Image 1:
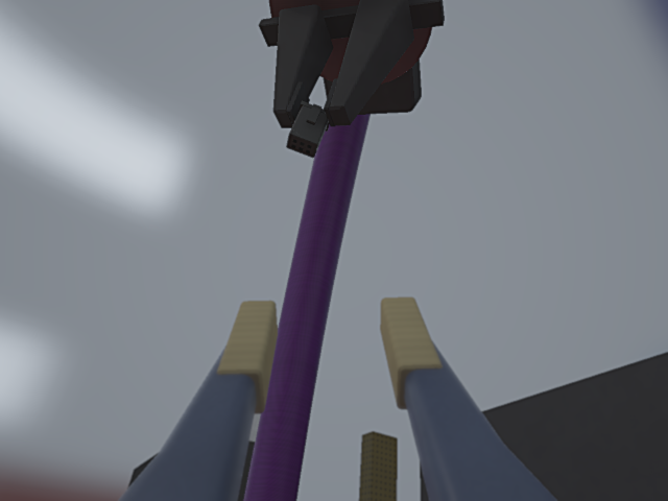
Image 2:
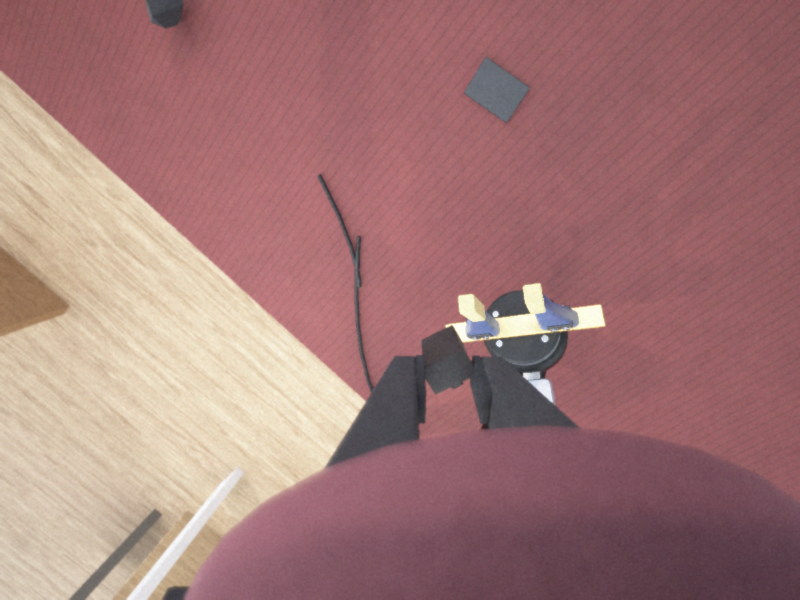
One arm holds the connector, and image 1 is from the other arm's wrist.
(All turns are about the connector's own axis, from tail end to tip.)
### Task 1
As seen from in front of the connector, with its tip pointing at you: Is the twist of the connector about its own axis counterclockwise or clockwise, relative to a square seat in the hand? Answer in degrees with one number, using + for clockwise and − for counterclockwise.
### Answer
+30

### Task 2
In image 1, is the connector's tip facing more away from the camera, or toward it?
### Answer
Toward

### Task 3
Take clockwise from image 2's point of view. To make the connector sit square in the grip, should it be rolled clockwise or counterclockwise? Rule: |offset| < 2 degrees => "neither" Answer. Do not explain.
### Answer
Clockwise

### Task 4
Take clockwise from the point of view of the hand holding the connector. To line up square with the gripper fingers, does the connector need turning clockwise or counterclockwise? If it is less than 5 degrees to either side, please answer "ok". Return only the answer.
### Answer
Clockwise
